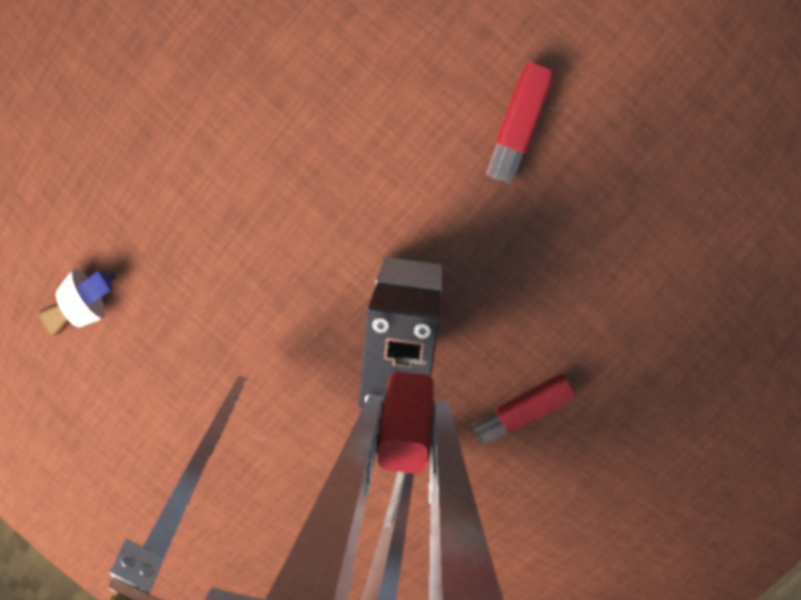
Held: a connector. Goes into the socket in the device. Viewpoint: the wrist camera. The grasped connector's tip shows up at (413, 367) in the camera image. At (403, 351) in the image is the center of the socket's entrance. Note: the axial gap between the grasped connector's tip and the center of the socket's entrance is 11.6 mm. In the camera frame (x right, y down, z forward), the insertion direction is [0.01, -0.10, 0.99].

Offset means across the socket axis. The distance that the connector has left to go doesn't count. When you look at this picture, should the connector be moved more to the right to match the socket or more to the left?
left
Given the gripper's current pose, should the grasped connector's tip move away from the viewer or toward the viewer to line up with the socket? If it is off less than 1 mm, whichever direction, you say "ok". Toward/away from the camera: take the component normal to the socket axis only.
ok
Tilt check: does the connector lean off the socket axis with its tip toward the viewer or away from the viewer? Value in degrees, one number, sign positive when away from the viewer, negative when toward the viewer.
0.0
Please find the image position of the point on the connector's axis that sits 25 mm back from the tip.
(408, 403)
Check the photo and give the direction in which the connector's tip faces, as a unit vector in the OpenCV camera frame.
[0.02, -0.10, 0.99]
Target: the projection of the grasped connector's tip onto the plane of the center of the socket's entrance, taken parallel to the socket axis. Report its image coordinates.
(414, 353)
